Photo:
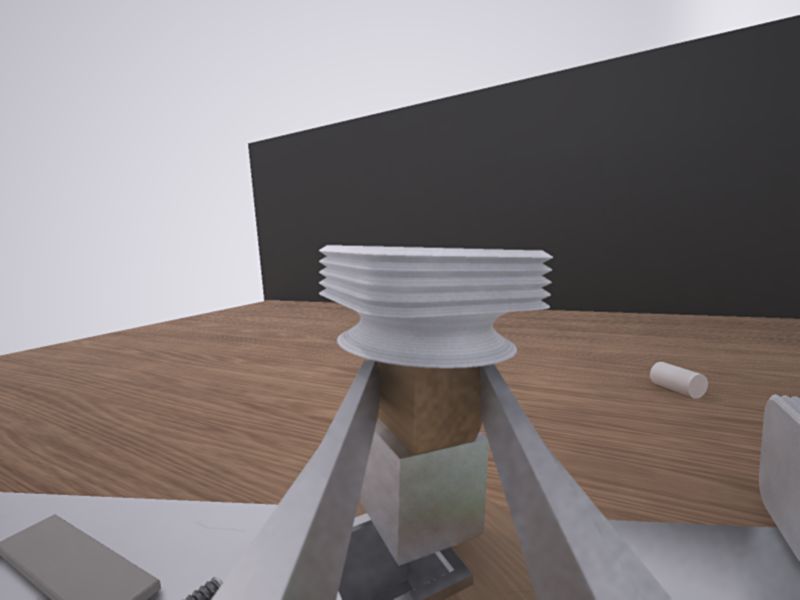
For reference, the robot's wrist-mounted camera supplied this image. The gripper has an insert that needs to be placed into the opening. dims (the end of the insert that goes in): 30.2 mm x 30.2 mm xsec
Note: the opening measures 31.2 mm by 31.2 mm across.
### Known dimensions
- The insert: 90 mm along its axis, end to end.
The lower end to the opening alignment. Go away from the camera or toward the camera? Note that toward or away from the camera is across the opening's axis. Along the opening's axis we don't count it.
Toward
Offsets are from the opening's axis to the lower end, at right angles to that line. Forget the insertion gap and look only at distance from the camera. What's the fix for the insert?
Move it toward the camera.
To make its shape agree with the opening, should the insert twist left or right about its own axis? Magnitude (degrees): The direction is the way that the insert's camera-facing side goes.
0 degrees
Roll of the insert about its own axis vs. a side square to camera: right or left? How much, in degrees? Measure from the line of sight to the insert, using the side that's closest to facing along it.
Right, 30 degrees
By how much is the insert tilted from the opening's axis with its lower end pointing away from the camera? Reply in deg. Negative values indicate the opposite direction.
-1
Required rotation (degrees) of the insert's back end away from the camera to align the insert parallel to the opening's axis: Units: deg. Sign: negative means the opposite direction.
-1
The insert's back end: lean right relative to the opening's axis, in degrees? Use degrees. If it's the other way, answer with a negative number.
4
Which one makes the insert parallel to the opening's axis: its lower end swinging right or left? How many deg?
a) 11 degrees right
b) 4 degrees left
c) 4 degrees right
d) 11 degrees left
c
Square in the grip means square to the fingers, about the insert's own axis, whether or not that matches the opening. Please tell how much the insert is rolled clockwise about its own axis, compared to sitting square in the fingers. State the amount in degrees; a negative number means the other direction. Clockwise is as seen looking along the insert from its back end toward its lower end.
-29
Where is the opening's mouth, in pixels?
(382,554)
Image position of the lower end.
(418,520)
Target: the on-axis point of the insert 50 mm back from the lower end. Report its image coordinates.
(423,375)
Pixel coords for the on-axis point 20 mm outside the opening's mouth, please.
(378,497)
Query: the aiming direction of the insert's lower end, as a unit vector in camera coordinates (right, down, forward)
[-0.02, 0.99, 0.12]
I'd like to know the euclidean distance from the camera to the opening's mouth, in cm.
15.2 cm
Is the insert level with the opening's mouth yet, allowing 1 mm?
No
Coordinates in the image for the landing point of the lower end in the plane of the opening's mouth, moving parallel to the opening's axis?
(419,539)
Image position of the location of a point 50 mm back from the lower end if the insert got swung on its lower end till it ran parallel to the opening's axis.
(411,376)
